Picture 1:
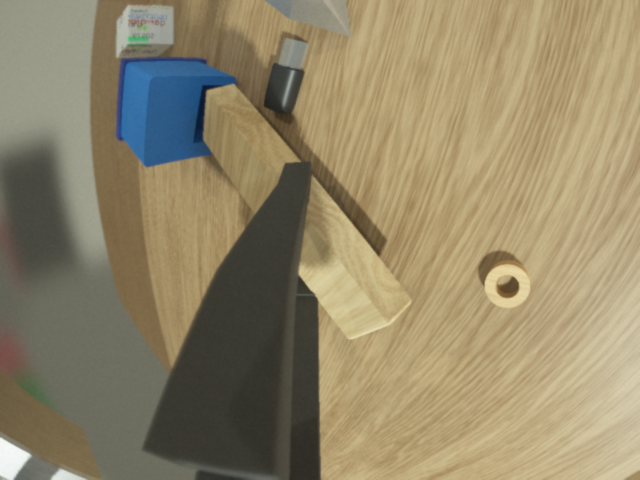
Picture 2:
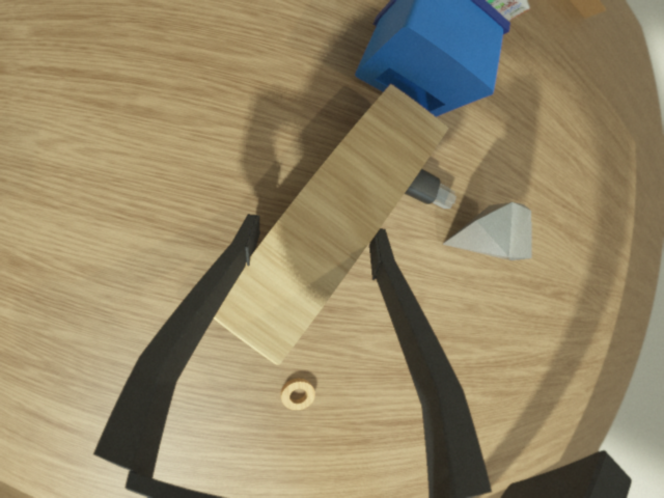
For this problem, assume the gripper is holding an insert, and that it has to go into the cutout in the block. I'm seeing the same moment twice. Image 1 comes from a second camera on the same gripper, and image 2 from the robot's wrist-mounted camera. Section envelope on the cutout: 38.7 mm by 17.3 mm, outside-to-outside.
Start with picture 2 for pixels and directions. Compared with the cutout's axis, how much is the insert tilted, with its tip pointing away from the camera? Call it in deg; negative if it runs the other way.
+7

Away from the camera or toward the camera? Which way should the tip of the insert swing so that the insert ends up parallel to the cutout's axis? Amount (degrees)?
7° toward

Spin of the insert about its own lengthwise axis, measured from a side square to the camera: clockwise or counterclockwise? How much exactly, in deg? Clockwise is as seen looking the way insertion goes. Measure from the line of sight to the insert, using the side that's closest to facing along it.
0°

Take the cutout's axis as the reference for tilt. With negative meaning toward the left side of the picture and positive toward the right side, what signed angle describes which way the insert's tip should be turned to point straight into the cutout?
-15°

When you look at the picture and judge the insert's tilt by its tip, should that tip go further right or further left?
The tip should go further left.

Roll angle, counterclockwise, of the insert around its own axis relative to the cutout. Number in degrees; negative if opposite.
+16

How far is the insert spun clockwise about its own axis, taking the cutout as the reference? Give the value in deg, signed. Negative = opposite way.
-16
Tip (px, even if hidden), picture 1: (216, 111)
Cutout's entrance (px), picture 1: (208, 114)
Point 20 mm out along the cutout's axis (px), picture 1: (225, 125)
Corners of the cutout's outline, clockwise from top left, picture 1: (202, 84), (226, 84), (215, 140), (192, 143)
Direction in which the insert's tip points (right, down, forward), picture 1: [-0.60, -0.78, 0.18]
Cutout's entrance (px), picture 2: (410, 91)
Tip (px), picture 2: (415, 111)
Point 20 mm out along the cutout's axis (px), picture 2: (400, 119)
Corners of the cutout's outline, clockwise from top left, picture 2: (374, 79), (389, 67), (445, 104), (428, 112)
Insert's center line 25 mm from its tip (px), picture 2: (392, 141)
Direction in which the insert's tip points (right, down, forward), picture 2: [0.59, -0.80, 0.12]
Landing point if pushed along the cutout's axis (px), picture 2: (421, 95)
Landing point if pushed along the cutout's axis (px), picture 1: (206, 105)

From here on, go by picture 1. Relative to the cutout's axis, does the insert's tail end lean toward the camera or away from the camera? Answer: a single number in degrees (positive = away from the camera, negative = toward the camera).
+8

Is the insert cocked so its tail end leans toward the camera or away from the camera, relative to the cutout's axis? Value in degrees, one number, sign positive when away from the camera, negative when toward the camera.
+8
